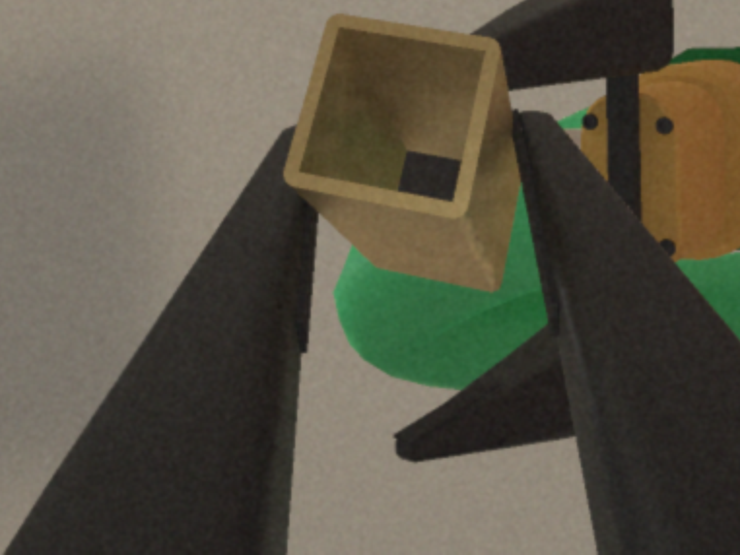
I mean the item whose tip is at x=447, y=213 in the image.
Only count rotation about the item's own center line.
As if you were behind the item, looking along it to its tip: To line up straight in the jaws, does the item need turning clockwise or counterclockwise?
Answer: Counterclockwise
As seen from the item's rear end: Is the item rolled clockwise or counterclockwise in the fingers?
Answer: Clockwise
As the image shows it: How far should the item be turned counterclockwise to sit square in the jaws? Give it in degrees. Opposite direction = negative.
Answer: 16
